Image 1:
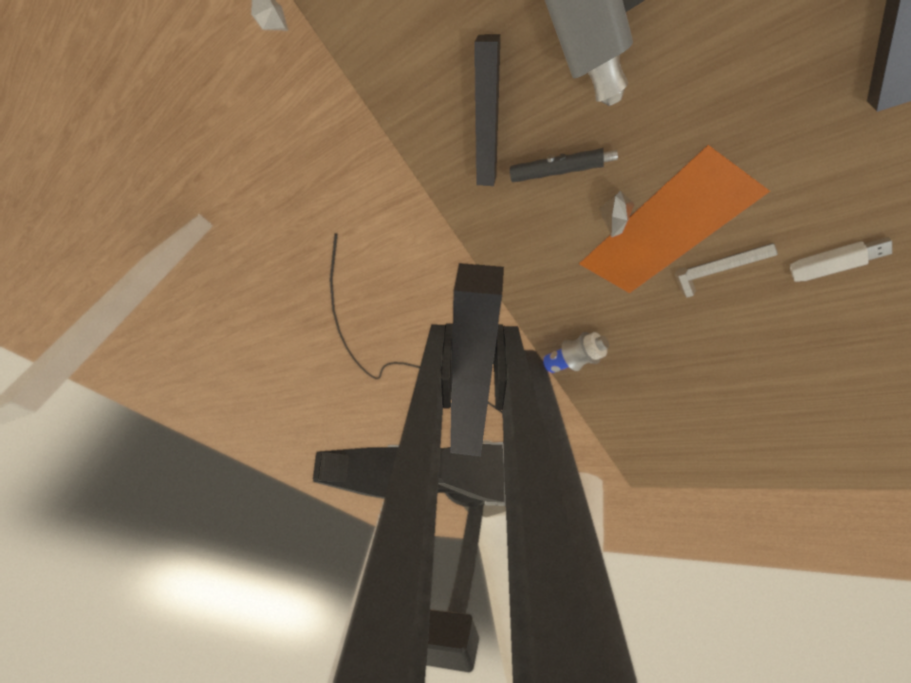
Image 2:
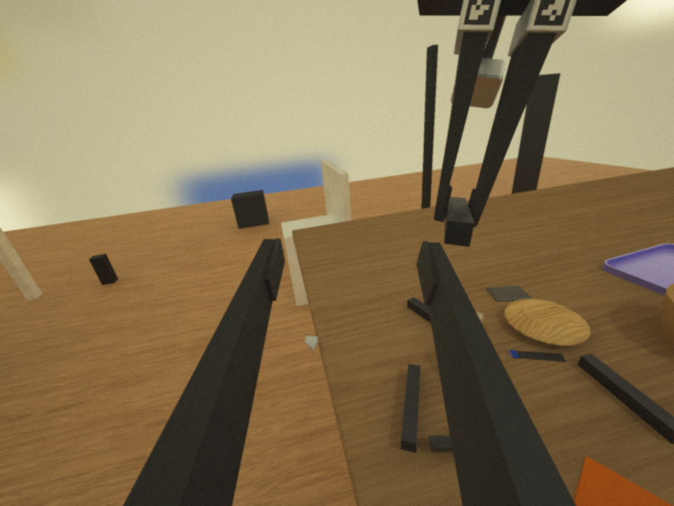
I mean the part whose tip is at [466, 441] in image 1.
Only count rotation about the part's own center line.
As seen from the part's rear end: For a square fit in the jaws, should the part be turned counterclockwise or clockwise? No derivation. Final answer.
Counterclockwise

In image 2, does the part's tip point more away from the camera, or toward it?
Toward

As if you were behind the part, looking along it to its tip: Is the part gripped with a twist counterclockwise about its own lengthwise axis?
No
